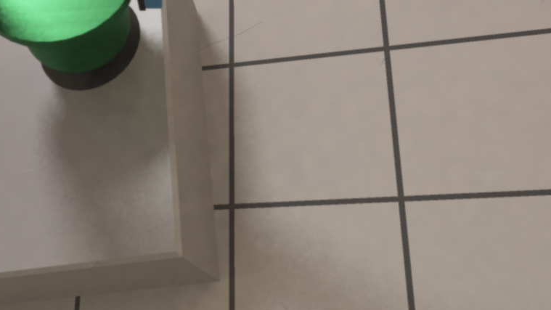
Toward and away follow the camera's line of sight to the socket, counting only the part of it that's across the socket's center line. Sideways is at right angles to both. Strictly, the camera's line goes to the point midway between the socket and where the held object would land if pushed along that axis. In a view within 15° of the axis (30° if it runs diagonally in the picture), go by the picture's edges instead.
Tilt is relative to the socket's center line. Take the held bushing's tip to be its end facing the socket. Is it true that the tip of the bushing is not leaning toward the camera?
Yes
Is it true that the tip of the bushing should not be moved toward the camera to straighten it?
No
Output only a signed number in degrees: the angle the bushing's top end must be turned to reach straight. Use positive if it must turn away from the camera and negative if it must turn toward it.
8.3
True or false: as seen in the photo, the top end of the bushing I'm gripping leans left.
False
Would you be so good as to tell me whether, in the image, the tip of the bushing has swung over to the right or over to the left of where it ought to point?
It has swung 8.6° over to the left.
